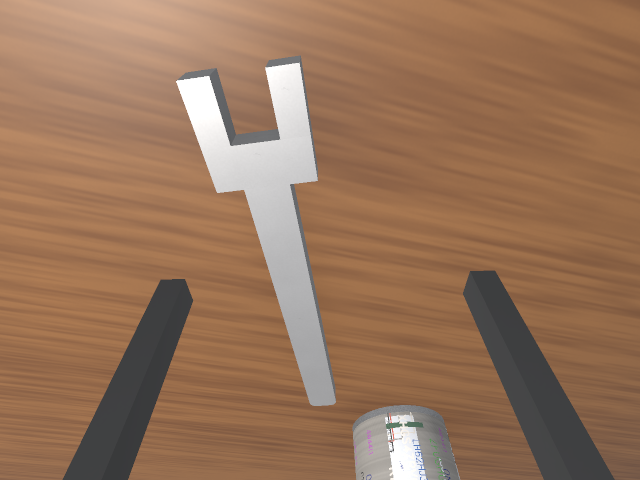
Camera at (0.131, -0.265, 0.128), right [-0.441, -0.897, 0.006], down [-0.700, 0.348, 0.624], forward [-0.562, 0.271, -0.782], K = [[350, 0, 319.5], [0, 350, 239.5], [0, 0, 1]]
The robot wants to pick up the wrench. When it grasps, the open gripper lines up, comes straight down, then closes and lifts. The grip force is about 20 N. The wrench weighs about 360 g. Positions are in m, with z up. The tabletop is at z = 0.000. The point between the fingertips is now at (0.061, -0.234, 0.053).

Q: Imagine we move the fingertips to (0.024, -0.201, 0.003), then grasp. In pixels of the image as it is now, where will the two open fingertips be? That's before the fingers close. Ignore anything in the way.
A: (214, 280) and (379, 276)

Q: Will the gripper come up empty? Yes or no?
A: No

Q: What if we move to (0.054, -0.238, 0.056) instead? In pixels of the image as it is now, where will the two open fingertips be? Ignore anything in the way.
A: (213, 303) and (485, 296)
